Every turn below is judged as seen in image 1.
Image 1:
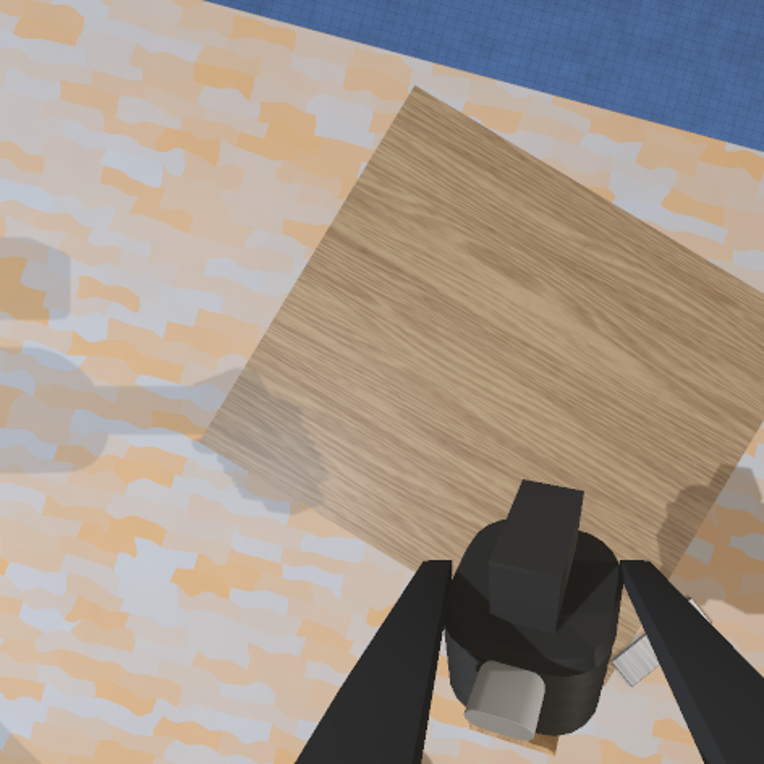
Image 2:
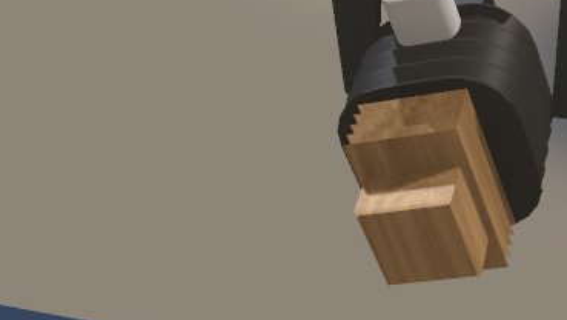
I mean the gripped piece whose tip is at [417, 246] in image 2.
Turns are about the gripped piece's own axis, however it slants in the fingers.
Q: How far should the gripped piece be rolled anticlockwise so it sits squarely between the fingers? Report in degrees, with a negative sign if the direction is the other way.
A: +17.0

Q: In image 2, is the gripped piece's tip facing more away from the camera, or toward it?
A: Toward
